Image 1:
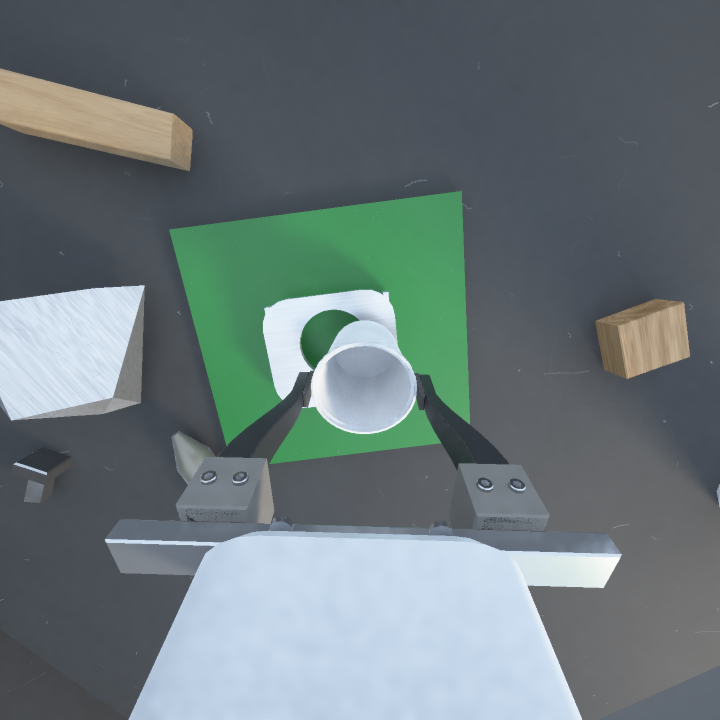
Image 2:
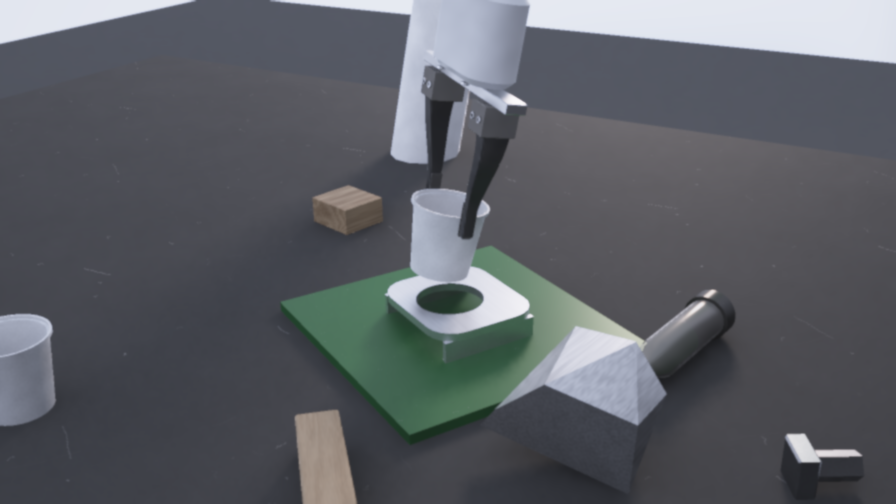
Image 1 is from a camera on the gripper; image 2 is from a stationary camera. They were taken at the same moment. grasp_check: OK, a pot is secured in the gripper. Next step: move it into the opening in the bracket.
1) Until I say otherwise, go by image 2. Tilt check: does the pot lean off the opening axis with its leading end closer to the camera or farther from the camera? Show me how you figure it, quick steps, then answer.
Leading end at [439, 269]
30 mm back along its center line: [447, 224]
If it were straight, that would be at [438, 224]
The difference has a component of 0.6 px farther from the camera
At about 0.65 px/mm, that's 0.6 / 0.65 = 0.9 mm
Its tail end leans asin(0.9 / 30) = 2° that way, so its leading end points closer to the camera
So: Closer
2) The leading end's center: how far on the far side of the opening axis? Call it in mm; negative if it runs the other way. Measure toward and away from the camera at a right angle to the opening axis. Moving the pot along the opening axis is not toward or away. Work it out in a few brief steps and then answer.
Image 2: leading end at [439, 269], opening at [449, 298]
Image 1: leading end at [364, 350], opening at [334, 344]
Let g be the gap along the axis, d the offset away from image 2's camera, and s the offset to the right in image 2
s ≈ -6.0 mm
In image 2 it looks 17.6 mm out along the axis: 0.89 g + 0.46 d = 17.6
In image 1 it looks 17.0 mm across the axis (right is positive): 0.99 d - 0.16 s = 17.0
Solving: g = 11.4 mm, d = 16.2 mm
So: +16.2
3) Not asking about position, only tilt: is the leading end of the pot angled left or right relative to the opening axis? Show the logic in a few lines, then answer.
Leading end at [439, 269]
30 mm back along its center line: [447, 224]
If it were straight, that would be at [438, 224]
The difference has a component of 8.9 px right
At about 1.68 px/mm, that's 8.9 / 1.68 = 5.3 mm
Its tail end leans asin(5.3 / 30) = 10° that way, so its leading end points left
So: Left
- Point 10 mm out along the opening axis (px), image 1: [333, 348]
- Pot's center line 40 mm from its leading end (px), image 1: [363, 387]
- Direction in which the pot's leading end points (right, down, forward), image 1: [0.02, -0.44, 0.90]
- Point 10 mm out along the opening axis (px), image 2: [449, 283]
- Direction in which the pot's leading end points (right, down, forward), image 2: [-0.16, 0.92, 0.37]
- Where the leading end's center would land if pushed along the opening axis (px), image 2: [439, 286]
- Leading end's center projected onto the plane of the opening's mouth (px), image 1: [364, 345]
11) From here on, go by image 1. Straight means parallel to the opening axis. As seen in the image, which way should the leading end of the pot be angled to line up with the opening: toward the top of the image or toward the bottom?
bottom
